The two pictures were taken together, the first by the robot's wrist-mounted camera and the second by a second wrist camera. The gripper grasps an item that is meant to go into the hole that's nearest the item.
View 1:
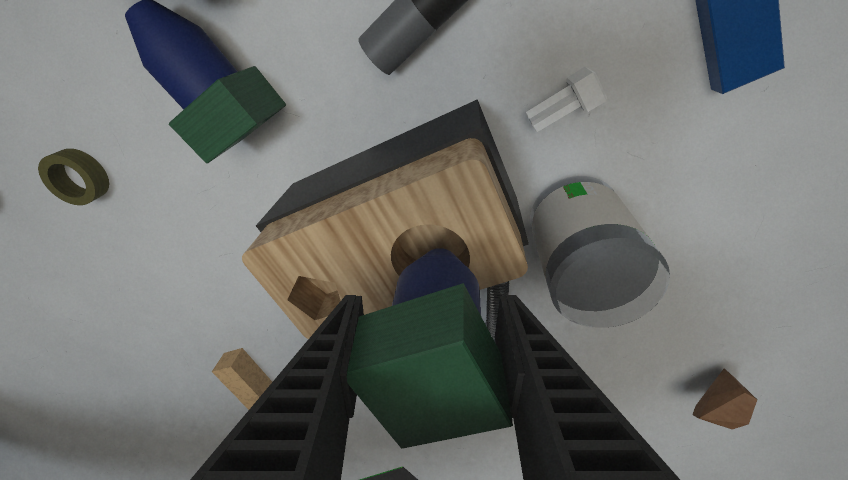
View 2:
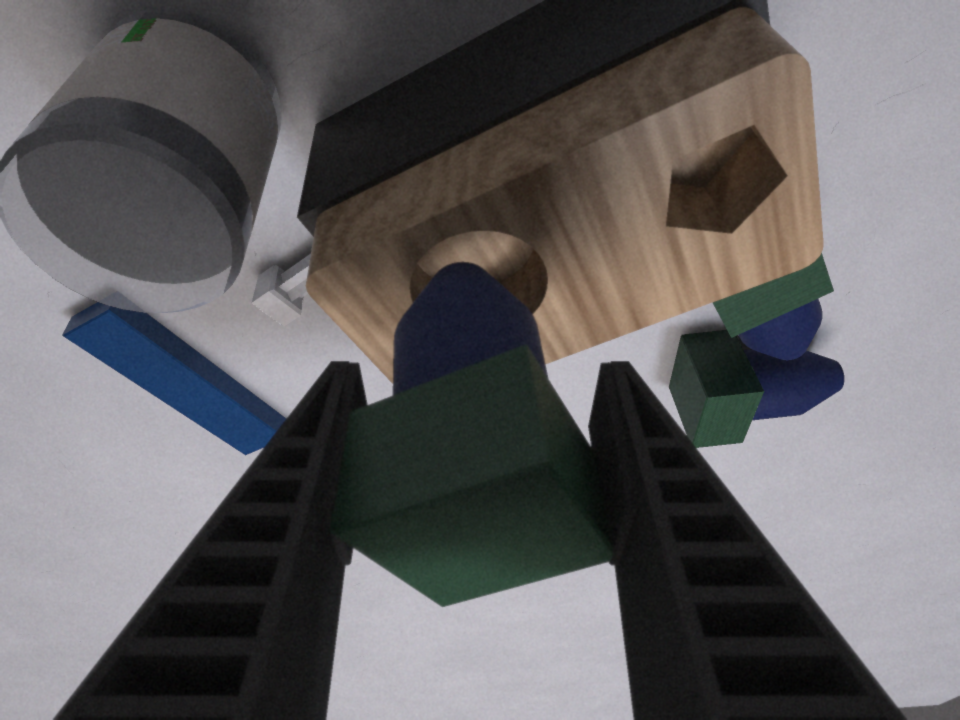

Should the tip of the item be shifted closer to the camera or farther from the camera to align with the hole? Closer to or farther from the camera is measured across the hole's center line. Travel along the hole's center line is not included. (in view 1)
Closer

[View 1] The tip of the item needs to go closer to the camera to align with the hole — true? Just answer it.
Yes
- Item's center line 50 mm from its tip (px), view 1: [430, 374]
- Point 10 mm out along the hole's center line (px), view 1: [428, 275]
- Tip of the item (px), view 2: [461, 285]
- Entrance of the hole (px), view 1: [430, 258]
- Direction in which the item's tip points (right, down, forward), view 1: [0.08, -0.52, 0.85]
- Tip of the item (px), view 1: [440, 262]
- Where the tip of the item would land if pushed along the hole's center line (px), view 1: [440, 262]

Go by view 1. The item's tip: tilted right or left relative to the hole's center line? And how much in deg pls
0 deg
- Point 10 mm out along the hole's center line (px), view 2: [483, 321]
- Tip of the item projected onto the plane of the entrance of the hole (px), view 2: [461, 284]
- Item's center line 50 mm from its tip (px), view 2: [481, 498]
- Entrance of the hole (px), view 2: [479, 288]

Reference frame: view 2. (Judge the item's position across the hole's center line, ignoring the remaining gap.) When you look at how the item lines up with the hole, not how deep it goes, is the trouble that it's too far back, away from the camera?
No

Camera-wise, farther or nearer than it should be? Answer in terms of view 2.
Nearer
